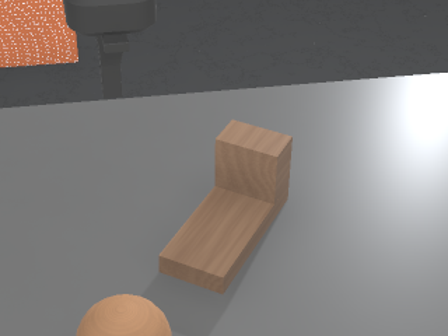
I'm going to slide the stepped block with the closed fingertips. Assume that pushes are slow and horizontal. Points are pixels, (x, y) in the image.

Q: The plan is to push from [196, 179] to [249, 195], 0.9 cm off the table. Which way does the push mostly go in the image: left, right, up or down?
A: right

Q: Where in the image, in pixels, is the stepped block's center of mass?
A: [238, 198]

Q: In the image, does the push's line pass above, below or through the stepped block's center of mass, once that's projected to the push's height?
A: Above it

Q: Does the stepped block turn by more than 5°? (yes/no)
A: yes
